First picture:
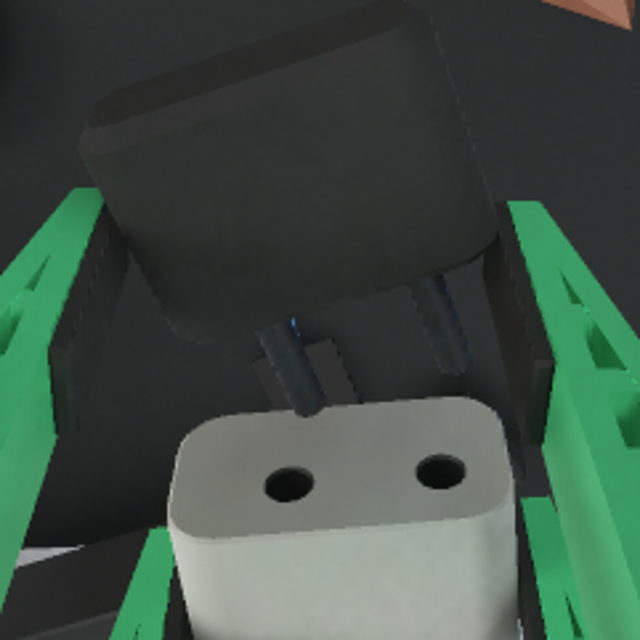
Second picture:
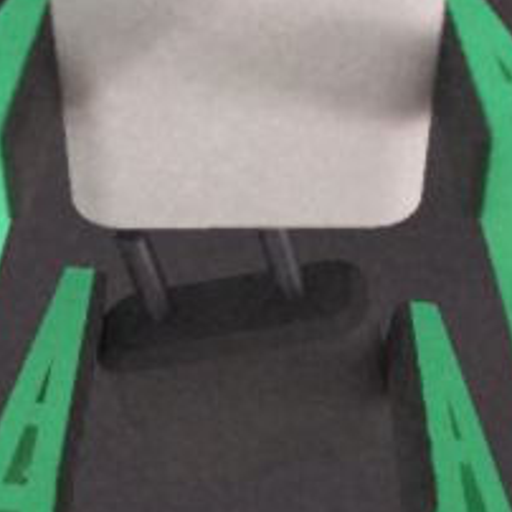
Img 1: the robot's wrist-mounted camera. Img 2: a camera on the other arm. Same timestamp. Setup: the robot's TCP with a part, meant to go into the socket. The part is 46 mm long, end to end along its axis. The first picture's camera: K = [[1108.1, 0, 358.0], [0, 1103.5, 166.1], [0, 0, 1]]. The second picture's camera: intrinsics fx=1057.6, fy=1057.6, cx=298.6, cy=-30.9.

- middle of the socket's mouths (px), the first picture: (364, 477)
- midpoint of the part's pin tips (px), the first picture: (384, 386)
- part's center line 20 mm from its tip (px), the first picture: (329, 257)
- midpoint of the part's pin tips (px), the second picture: (197, 219)
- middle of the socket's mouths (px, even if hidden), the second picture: (222, 179)
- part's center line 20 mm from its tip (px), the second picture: (233, 320)
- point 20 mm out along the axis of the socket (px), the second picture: (223, 291)
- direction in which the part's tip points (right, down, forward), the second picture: [-0.21, -0.84, -0.50]
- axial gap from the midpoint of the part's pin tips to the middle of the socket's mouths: 11 mm
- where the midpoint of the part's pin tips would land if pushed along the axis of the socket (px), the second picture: (195, 158)
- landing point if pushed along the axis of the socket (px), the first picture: (391, 453)
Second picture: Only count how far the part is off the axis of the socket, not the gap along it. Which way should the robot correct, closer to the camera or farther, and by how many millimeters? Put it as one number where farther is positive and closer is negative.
-4 mm
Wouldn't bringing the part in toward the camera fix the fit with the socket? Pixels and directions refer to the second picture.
Yes
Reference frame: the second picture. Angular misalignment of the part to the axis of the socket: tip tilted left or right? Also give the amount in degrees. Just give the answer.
left, 14 deg
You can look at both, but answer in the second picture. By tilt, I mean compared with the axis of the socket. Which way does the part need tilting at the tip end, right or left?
Right
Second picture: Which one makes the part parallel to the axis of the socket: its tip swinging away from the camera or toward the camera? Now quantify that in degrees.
toward, 2 deg
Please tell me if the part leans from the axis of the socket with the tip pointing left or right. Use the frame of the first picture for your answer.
right
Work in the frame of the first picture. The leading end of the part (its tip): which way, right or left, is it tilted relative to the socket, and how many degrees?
Right, 14°
